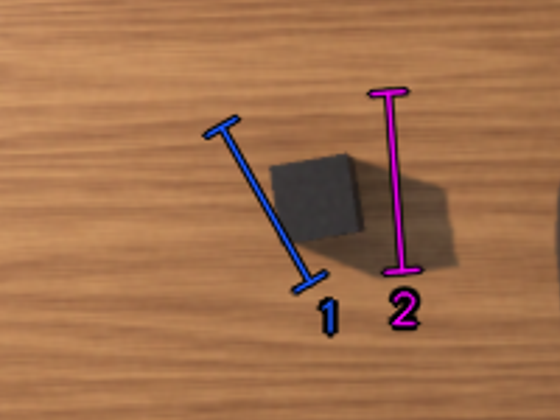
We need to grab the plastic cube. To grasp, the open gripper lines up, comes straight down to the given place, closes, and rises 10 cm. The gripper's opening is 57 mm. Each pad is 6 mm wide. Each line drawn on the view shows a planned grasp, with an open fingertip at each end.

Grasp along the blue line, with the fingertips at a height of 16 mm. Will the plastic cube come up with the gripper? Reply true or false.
false
